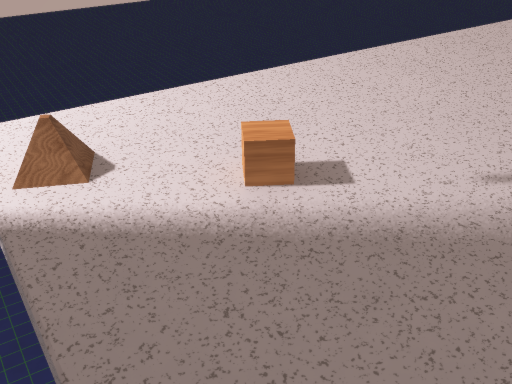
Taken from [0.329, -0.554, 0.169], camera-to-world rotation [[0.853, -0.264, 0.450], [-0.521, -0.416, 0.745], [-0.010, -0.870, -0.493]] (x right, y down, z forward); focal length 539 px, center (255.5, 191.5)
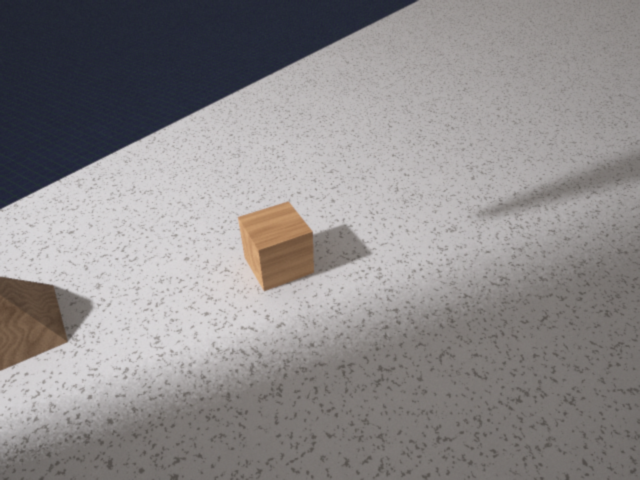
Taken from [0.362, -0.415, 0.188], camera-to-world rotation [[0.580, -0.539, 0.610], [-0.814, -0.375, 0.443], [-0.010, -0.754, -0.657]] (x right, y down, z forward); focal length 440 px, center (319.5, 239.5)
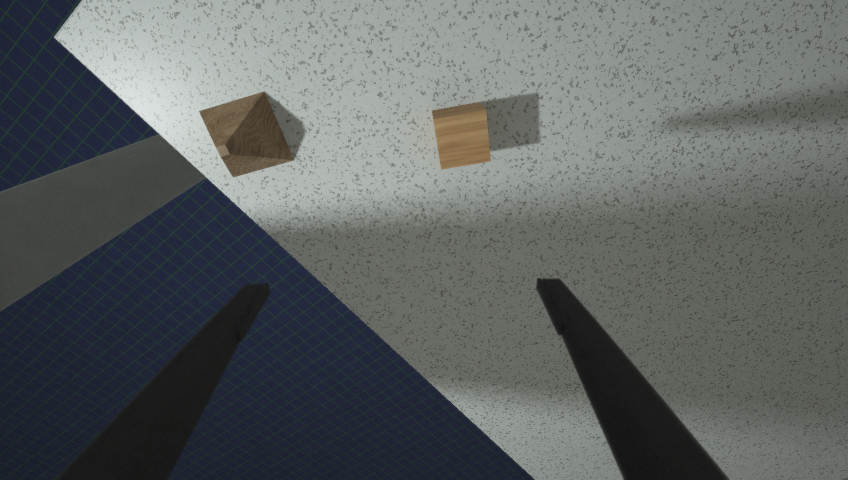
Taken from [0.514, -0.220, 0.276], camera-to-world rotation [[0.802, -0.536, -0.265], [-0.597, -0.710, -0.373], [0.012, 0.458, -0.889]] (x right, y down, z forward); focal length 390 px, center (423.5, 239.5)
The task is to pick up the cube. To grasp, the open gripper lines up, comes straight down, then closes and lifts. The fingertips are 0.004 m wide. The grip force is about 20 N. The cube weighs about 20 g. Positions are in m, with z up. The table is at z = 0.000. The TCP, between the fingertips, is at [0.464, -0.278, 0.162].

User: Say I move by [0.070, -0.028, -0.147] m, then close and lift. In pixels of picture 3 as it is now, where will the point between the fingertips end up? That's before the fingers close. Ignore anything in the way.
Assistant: [520, 135]

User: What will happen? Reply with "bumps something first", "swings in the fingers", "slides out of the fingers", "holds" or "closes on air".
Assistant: bumps something first
